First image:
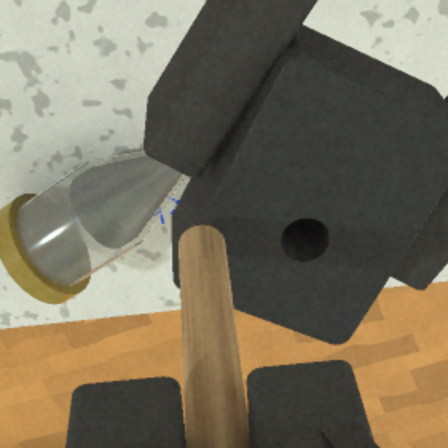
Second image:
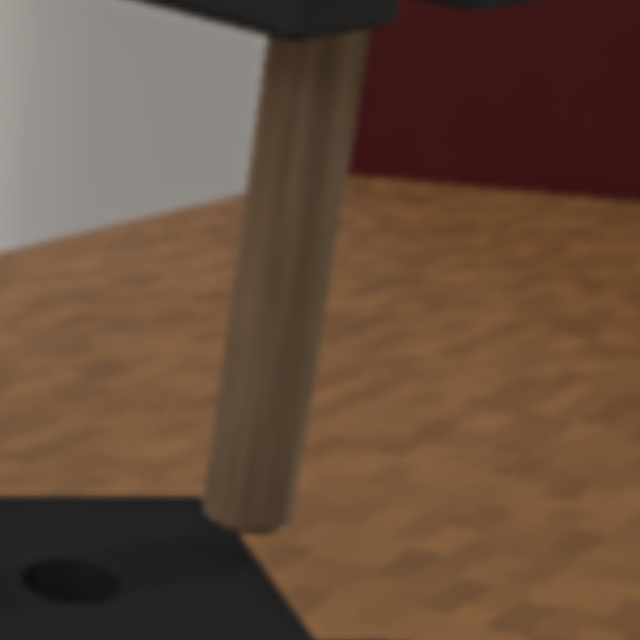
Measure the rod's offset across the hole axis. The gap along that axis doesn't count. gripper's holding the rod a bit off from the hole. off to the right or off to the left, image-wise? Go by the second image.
to the right
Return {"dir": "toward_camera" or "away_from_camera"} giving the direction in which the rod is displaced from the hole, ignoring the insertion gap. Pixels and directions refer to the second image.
{"dir": "away_from_camera"}
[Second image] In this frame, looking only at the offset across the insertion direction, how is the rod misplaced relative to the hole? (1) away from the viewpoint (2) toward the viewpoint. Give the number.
1
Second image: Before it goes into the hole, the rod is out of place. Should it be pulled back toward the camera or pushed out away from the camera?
Pulled back
